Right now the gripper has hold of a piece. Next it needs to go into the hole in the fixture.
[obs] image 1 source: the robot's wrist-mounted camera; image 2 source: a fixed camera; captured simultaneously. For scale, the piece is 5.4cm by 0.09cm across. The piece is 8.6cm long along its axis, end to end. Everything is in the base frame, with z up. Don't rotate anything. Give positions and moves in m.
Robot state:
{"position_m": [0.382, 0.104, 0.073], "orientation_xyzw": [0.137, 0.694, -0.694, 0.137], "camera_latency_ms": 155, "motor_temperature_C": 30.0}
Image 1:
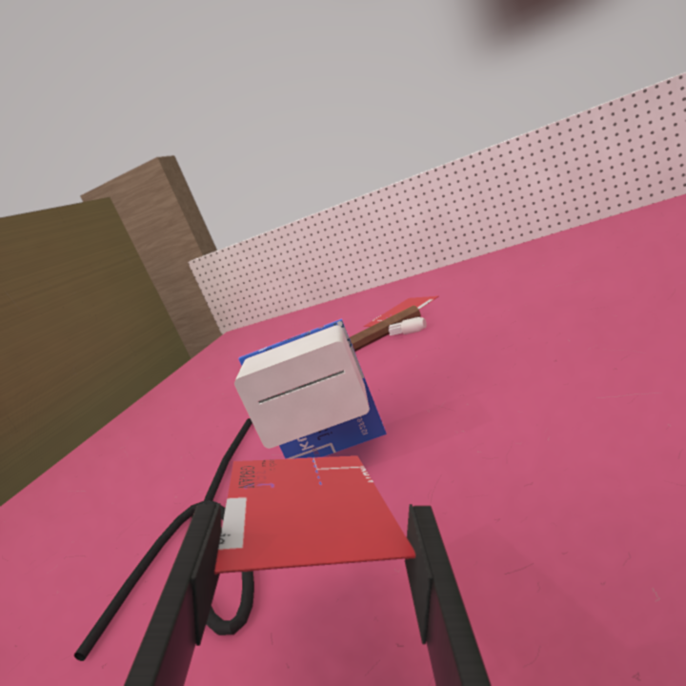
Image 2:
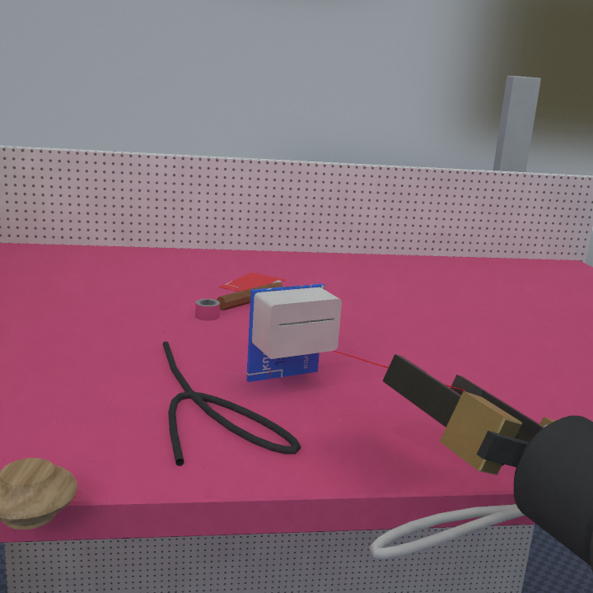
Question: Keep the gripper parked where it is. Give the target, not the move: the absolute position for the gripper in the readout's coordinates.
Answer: [0.382, 0.104, 0.073]
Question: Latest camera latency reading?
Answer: 155 ms
